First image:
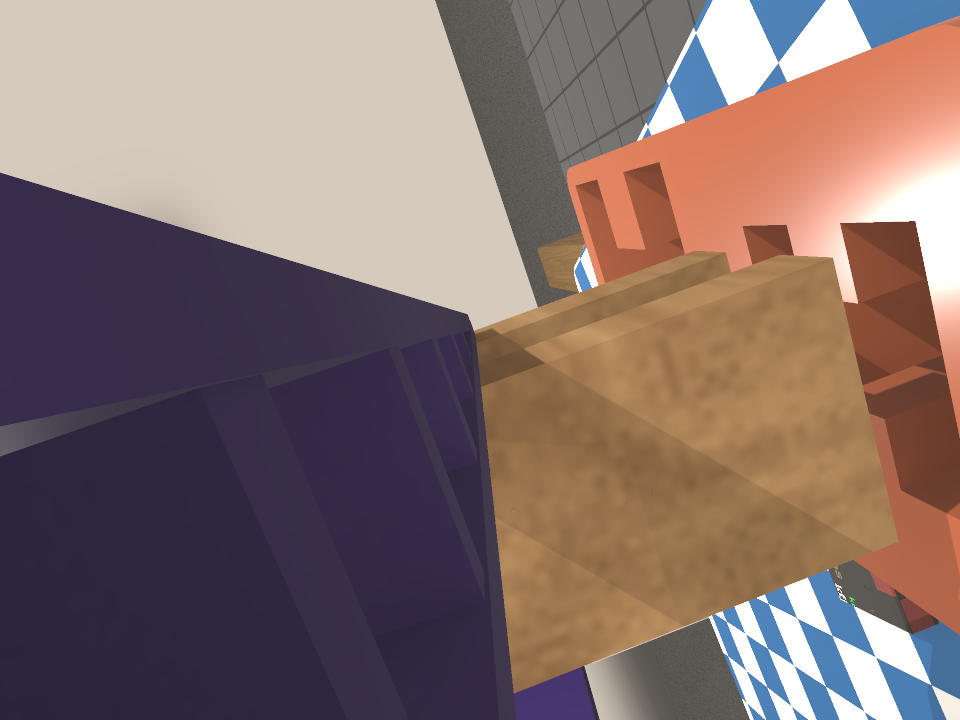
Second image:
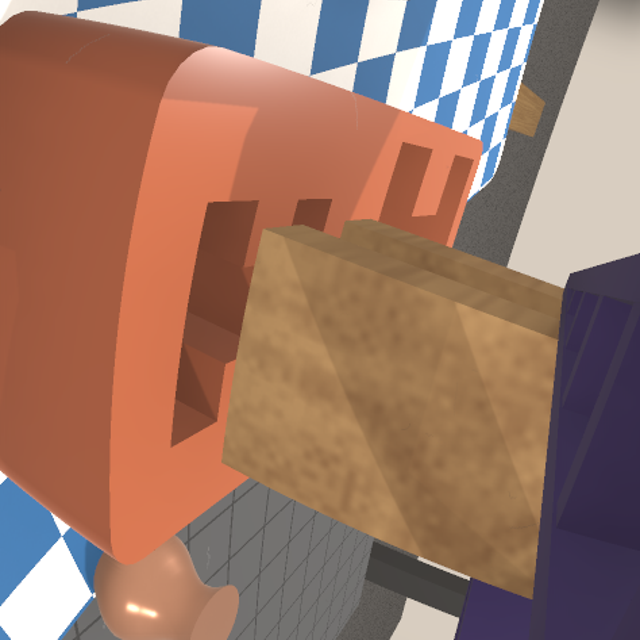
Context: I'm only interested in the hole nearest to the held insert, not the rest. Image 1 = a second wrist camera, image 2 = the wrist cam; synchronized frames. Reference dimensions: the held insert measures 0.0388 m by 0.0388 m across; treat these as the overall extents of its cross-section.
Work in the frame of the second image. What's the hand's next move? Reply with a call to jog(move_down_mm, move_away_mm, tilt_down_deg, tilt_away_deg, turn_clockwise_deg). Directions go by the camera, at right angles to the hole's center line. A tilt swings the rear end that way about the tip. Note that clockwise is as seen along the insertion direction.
jog(0.3, -0.7, 0, 0, 0)

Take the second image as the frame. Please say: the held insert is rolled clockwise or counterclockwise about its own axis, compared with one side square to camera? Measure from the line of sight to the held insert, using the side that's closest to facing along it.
counterclockwise
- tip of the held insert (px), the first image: (781, 375)
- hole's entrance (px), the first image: (842, 354)
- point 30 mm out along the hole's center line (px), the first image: (659, 423)
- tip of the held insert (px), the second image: (299, 328)
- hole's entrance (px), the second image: (254, 310)
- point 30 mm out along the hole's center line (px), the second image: (399, 371)
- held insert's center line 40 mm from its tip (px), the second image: (508, 413)
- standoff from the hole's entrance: 9.6 mm
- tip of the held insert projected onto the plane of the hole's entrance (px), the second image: (256, 309)
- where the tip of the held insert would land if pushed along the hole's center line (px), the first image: (839, 353)
